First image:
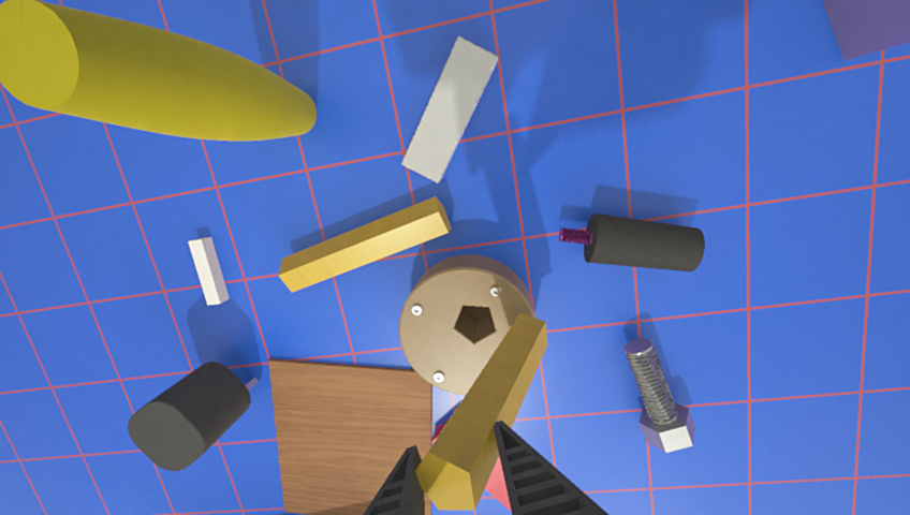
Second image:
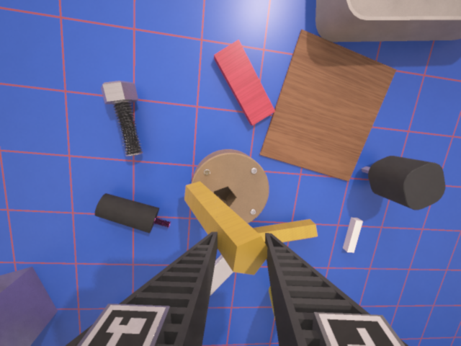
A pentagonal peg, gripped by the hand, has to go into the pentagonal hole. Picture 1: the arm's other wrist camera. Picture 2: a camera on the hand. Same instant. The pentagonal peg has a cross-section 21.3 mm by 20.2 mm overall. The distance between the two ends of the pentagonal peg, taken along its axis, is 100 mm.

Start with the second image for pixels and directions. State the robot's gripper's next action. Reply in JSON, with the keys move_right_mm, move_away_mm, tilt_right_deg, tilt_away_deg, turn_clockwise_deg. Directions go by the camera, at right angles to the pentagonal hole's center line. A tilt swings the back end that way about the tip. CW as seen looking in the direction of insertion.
{"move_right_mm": 26.4, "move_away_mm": 9.5, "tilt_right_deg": -18, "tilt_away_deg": -2, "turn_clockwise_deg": -9}
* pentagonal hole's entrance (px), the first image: (475, 323)
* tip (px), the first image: (529, 332)
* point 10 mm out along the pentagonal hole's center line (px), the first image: (473, 331)
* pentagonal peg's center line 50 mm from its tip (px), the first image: (498, 387)
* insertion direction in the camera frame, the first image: [0.11, -0.24, 0.96]
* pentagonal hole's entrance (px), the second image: (224, 198)
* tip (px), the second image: (194, 192)
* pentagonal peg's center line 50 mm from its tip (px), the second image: (214, 215)
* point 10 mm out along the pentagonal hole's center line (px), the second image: (225, 202)
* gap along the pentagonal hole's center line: 5.9 mm
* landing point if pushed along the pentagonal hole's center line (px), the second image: (195, 190)
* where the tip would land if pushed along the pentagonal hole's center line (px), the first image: (528, 327)
